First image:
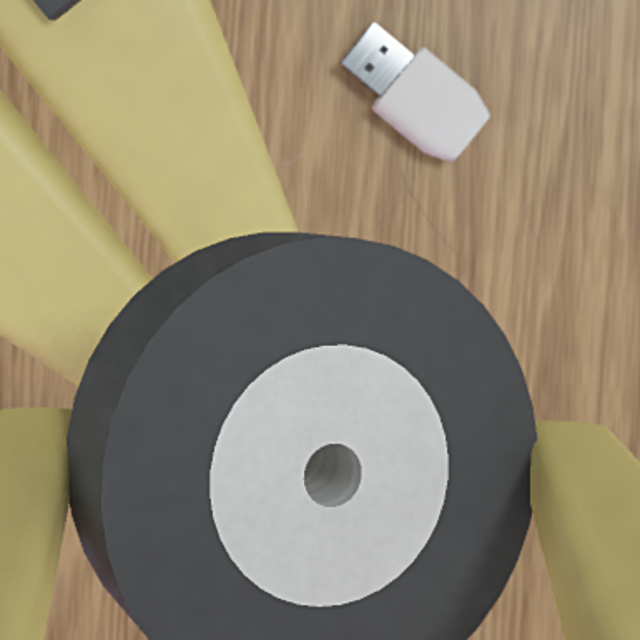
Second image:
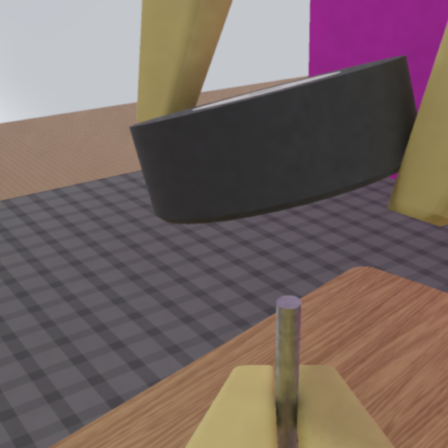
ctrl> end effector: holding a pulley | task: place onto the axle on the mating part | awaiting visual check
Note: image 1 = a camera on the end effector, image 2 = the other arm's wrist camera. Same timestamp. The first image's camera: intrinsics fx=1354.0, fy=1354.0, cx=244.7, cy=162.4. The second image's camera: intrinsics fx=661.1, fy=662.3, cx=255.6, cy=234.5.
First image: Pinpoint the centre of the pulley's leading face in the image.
(273, 444)

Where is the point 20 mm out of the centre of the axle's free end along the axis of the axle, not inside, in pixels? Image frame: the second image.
(291, 168)

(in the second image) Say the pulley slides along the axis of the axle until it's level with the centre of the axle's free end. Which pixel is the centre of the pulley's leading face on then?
(285, 295)

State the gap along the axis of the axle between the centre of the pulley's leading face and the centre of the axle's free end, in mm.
17.4 mm

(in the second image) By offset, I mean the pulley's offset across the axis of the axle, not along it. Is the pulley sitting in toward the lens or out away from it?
out

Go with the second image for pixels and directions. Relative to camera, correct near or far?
Near

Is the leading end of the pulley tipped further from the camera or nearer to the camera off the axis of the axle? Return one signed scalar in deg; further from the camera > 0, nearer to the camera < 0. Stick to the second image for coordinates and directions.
-13

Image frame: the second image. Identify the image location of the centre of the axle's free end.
(288, 302)

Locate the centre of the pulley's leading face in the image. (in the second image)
(287, 182)

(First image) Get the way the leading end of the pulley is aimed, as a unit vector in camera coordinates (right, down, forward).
[-0.35, 0.01, 0.94]

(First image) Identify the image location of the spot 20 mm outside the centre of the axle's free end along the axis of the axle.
(258, 437)

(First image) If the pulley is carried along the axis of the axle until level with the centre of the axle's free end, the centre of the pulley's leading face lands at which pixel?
(266, 413)

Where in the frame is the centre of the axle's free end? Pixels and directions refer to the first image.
(252, 401)

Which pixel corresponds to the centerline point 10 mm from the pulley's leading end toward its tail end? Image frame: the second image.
(269, 107)

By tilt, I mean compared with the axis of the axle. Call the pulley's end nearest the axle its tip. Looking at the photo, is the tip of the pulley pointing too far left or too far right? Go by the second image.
It's pointing too far right.

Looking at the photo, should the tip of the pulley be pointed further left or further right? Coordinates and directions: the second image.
It should be pointed further left.

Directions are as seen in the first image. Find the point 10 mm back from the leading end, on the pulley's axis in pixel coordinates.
(321, 469)

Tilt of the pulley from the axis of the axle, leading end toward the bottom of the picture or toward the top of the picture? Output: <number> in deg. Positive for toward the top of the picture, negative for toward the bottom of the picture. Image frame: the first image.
1

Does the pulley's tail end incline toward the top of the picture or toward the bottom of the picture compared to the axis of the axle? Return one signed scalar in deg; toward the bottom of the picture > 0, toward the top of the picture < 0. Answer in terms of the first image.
1
